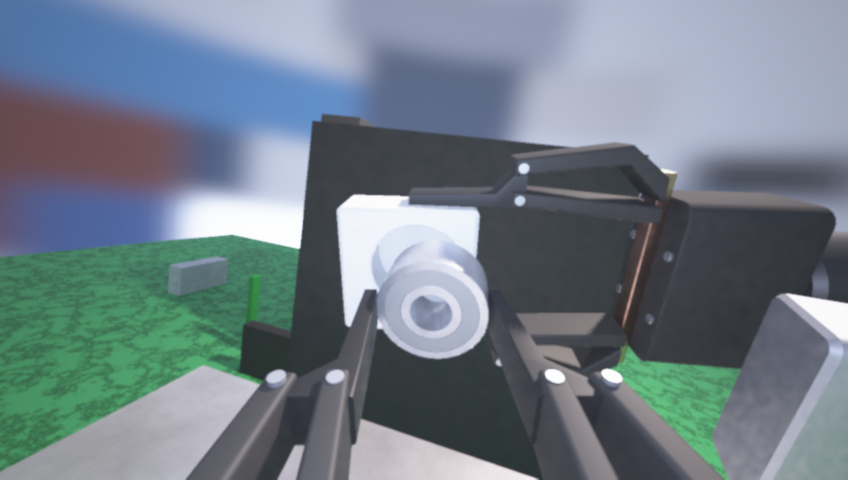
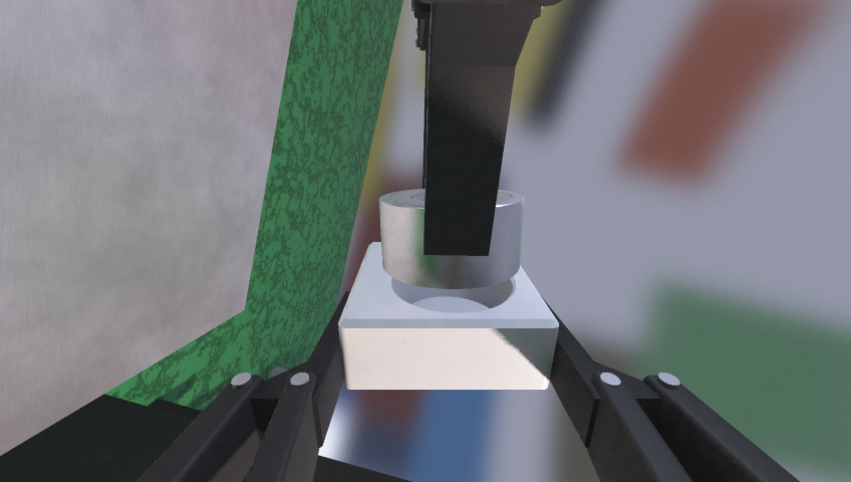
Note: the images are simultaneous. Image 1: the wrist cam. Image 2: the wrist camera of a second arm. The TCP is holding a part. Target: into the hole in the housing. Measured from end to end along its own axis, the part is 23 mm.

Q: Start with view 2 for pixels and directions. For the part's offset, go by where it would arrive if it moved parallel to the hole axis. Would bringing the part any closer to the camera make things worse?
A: Yes
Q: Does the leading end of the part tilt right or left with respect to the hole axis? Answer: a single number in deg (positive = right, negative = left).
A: 2
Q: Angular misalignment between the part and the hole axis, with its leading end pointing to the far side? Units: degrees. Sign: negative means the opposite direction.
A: -5
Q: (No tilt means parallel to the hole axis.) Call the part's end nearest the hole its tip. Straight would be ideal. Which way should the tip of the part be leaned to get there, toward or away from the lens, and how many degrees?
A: Away from the lens, 5°
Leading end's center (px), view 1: [436, 285]
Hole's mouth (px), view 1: [416, 270]
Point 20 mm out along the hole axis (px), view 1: [413, 289]
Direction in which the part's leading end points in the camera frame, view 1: [0.16, -0.36, 0.92]
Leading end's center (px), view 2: [449, 261]
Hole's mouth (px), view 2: [451, 277]
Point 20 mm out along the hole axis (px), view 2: [452, 229]
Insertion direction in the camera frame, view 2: [0.00, 0.93, 0.36]
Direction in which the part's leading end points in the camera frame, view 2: [0.02, 0.96, 0.27]
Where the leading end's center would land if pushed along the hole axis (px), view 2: [448, 291]
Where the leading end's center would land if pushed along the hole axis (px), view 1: [437, 274]
